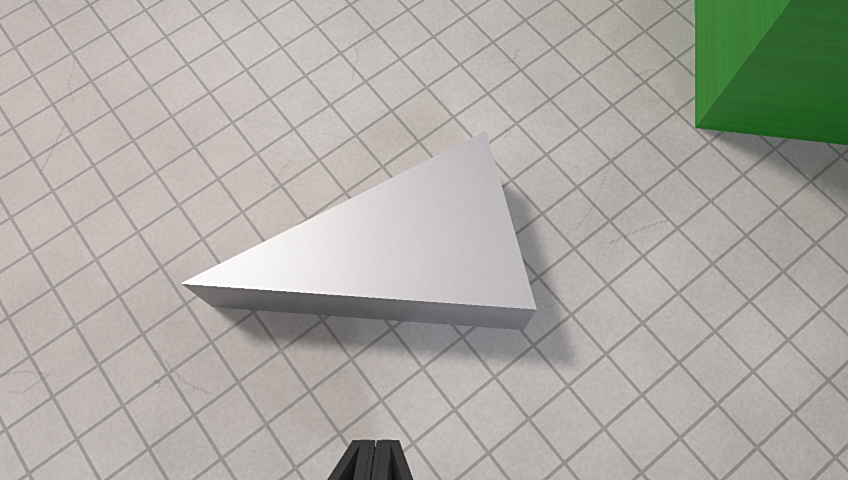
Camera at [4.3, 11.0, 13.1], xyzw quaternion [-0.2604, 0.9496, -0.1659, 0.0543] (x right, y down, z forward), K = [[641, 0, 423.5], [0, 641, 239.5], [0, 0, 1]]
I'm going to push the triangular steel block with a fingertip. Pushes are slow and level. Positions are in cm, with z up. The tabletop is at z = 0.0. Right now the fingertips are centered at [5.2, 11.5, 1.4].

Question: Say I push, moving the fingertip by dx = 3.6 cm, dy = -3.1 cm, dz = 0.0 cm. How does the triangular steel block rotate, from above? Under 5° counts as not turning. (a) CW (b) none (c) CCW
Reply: a

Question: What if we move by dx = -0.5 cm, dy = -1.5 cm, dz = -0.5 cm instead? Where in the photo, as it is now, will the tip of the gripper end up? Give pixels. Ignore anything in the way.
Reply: [447, 413]
